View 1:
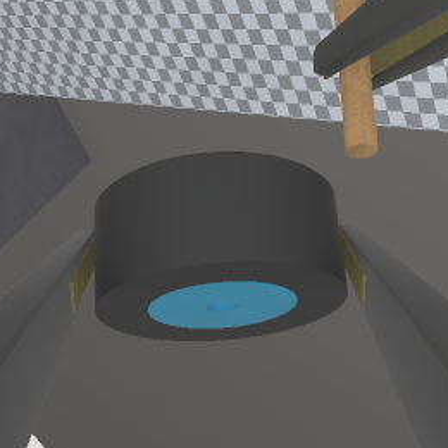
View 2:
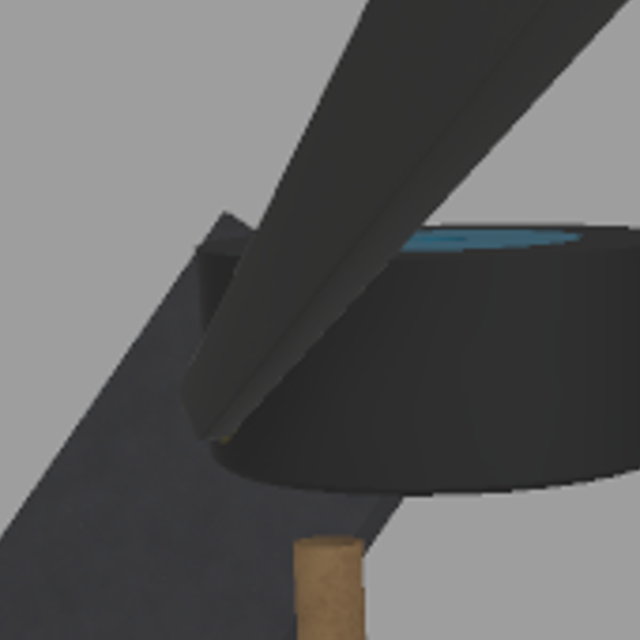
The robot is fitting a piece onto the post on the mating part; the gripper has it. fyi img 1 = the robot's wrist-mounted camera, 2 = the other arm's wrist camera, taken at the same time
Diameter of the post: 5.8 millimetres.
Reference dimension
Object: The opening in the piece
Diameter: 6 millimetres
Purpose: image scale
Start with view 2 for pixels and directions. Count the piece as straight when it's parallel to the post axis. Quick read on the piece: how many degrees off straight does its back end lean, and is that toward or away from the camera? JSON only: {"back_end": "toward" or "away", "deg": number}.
{"back_end": "toward", "deg": 4}

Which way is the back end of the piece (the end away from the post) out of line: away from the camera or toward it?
Toward it

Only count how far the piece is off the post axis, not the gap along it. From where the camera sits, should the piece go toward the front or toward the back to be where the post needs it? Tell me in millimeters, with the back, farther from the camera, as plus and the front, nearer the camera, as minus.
-28.0 mm

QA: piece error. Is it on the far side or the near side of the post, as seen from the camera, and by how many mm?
Far side, 28.0 mm

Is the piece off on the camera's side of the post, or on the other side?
the other side

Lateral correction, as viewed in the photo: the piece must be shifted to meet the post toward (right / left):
Left
